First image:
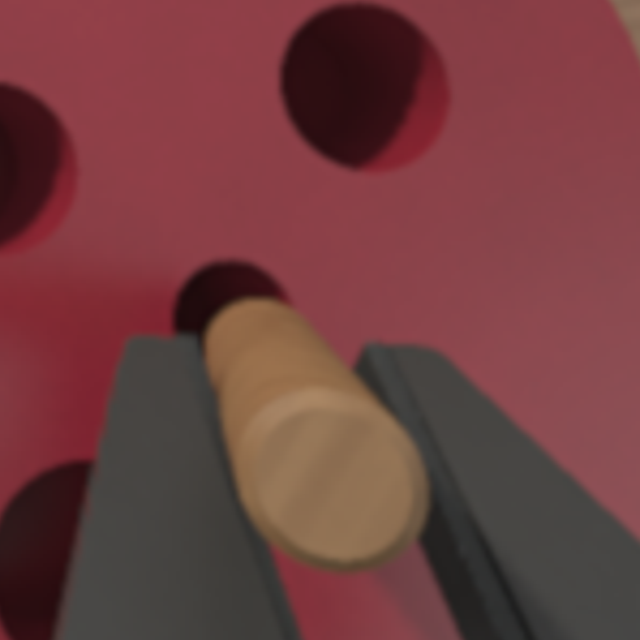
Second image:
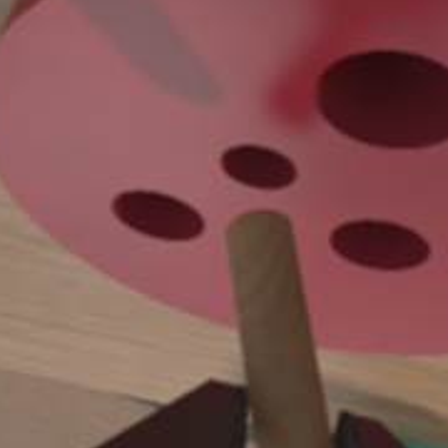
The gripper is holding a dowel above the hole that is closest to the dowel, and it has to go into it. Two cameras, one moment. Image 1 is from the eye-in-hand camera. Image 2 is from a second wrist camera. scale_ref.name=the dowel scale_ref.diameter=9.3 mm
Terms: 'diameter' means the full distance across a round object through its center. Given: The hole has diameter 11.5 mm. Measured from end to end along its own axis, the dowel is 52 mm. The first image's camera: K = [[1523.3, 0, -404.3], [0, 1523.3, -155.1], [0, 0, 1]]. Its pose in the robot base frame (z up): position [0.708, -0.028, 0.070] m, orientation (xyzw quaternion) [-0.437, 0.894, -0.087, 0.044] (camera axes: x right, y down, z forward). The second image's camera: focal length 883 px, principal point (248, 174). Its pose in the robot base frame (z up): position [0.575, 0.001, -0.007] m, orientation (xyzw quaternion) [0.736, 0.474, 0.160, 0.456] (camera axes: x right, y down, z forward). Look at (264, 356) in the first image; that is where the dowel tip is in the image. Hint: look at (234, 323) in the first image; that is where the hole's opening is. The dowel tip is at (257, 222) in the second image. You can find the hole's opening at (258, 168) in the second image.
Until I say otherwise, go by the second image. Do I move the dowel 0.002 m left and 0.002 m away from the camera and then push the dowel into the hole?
Not yet. Swing the dowel's tail end 19.5° left, pivoting on its leading end. Then make that move, and push it straight in.
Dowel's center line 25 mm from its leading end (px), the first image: (288, 402)
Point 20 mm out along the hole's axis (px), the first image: (338, 352)
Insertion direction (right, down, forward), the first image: [0.00, 0.19, 0.98]
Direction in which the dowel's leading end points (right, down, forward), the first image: [0.34, 0.18, 0.92]
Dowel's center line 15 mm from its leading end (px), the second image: (274, 326)
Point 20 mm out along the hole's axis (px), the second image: (229, 292)
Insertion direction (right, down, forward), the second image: [0.20, -0.82, 0.53]
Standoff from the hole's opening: 0.010 m
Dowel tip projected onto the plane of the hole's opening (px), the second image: (270, 164)
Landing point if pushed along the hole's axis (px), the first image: (218, 341)

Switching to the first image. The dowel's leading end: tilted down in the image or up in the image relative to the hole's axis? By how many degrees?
5.4° up

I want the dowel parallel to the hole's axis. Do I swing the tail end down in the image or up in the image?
Up
